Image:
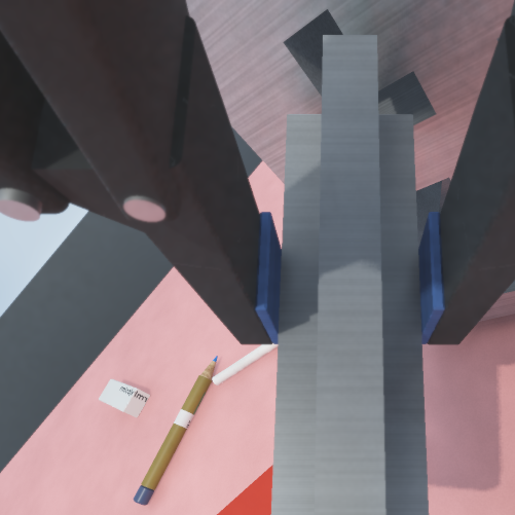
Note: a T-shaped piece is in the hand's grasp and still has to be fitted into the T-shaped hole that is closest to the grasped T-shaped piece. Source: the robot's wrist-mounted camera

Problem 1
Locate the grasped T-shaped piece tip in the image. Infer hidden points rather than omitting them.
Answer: [350, 92]

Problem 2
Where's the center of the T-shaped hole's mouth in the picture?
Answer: [346, 89]

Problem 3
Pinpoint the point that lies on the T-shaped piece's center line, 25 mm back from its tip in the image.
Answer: [350, 177]

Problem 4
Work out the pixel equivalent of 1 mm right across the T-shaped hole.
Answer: 3.7

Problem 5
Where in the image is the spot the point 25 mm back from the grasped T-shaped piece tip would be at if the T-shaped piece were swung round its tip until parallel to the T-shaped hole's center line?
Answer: [332, 157]

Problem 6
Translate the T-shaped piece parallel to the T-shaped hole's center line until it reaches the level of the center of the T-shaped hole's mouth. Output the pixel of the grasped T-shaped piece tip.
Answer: [355, 73]

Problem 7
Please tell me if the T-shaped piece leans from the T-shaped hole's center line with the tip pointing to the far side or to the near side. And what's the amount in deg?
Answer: 11° to the near side

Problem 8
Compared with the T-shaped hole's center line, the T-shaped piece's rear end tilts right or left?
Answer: Right

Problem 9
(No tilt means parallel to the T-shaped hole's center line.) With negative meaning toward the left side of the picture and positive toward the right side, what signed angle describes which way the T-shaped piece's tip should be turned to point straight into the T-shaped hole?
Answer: +12°

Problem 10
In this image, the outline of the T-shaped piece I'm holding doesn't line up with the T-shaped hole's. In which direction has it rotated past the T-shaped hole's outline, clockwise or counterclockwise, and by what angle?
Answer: Clockwise, 36°.

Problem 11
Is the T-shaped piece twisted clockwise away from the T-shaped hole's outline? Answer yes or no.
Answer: Yes

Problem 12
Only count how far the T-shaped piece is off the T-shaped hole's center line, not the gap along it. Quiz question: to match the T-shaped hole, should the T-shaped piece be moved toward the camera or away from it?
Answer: Away from it

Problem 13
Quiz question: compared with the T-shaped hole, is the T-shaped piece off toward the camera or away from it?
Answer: Toward it
